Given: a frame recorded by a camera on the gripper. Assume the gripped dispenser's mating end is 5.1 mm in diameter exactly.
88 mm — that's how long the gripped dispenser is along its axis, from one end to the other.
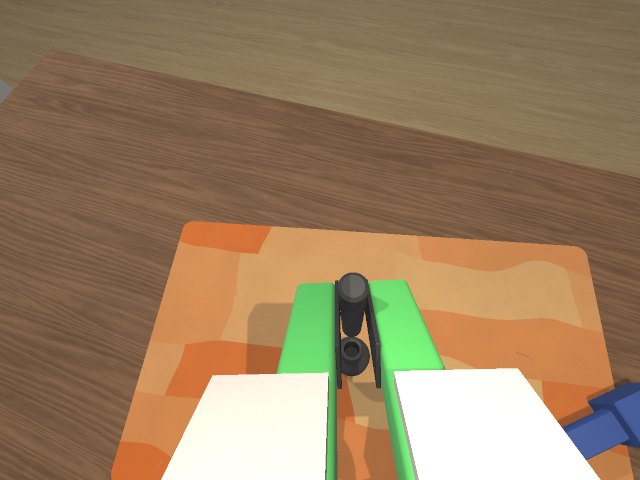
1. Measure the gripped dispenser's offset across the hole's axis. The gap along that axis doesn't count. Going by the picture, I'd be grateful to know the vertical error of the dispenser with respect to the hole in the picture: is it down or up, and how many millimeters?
Up, 0.9 mm
